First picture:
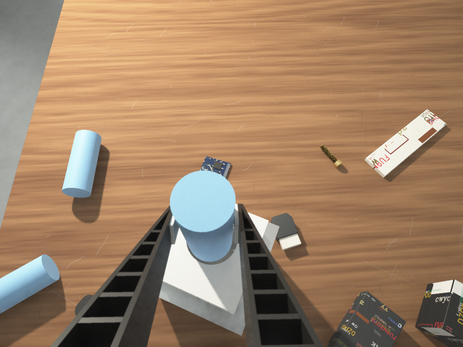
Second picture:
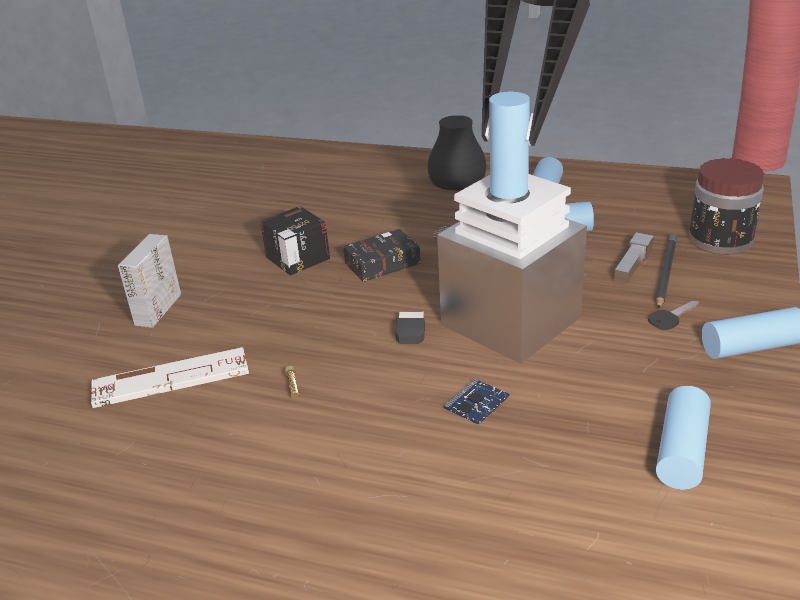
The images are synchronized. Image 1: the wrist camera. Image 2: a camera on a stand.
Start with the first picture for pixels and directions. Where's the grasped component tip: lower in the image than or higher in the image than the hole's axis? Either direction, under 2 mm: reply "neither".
neither
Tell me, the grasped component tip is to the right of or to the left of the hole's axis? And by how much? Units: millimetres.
1.0 mm left
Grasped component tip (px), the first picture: (210, 239)
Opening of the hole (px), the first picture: (211, 238)
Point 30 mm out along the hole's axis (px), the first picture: (209, 225)
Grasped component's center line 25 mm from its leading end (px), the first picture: (208, 229)
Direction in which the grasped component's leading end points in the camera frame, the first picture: [-0.01, 0.44, 0.90]
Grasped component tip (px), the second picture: (509, 190)
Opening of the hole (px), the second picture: (507, 193)
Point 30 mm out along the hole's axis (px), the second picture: (507, 157)
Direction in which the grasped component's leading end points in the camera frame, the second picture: [0.06, 0.83, 0.55]
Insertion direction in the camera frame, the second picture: [0.06, 0.83, 0.55]
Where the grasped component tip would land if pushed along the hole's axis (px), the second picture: (508, 192)
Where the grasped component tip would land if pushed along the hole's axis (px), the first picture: (210, 240)
